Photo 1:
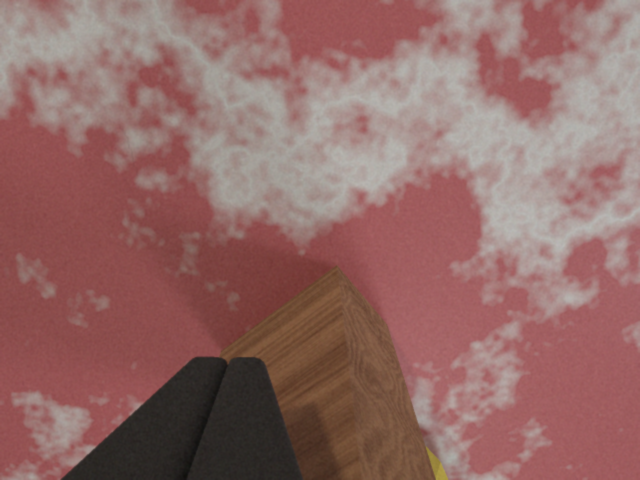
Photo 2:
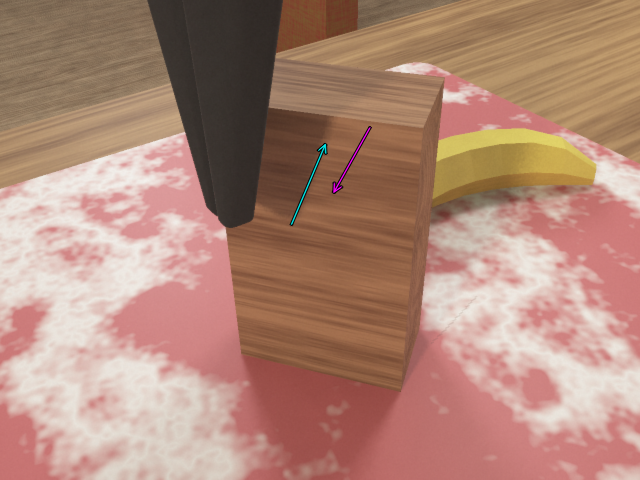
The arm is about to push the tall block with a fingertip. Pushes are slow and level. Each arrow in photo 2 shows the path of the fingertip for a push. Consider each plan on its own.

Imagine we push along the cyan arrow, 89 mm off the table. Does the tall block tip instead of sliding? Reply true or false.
true

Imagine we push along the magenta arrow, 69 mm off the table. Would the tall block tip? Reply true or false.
true
